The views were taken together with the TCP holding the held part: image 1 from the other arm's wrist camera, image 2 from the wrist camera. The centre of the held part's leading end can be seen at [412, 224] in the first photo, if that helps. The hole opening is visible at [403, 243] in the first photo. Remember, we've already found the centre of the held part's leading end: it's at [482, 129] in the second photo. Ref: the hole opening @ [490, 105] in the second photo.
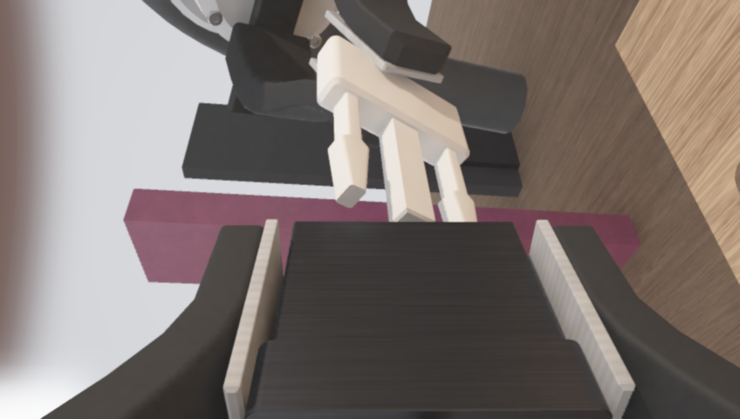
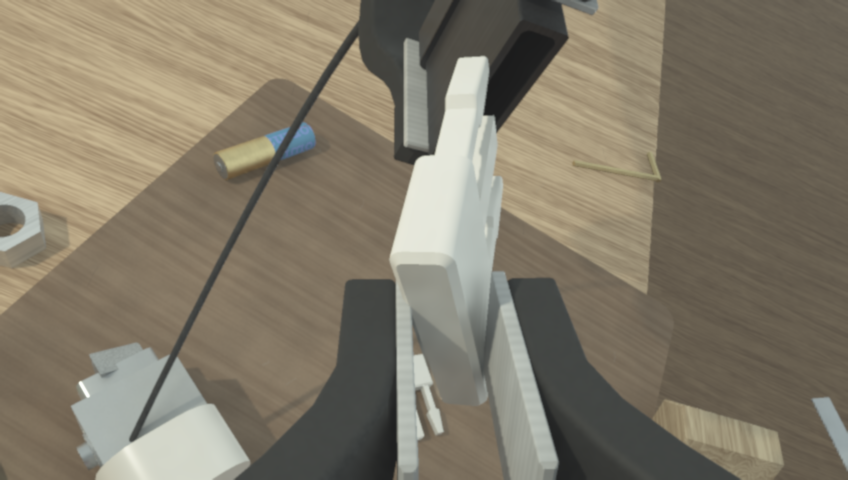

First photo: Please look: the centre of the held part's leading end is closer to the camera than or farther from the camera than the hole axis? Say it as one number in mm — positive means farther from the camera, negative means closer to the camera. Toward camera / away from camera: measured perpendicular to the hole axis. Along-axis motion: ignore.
-0.7

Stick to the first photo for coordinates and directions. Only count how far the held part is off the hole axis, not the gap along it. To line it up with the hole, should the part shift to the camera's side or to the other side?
the other side

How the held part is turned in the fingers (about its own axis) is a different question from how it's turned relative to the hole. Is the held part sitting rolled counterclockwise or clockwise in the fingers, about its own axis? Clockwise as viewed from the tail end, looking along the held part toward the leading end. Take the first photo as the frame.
counterclockwise

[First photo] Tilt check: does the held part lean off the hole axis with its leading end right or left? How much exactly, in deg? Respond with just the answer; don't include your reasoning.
0.6° right

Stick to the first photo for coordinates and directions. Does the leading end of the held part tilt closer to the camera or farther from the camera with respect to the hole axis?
farther

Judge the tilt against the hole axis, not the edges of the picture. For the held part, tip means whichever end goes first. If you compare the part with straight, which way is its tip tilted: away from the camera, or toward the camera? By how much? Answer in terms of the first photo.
Away from the camera, 13.5 degrees

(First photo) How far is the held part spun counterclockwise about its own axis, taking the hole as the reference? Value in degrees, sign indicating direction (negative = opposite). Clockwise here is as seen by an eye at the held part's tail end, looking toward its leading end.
34.0

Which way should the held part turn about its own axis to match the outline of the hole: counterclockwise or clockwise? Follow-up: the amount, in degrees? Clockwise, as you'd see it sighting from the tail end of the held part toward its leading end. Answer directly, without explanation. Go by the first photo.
34.0° clockwise

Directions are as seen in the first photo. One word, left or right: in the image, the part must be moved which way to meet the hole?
left
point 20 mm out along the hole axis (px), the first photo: [396, 185]
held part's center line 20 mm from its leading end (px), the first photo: [401, 152]
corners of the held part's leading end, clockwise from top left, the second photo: [457, 58], [487, 56], [503, 188], [478, 188]
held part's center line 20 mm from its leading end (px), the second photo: [468, 209]
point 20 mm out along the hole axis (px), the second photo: [499, 194]
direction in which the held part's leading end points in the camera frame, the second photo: [0.17, -0.76, 0.63]
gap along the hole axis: 4.4 mm
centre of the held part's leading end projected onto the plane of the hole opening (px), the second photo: [480, 111]
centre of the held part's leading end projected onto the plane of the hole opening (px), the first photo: [414, 238]

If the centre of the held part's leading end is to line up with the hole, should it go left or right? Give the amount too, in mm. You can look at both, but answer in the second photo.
1.9 mm right
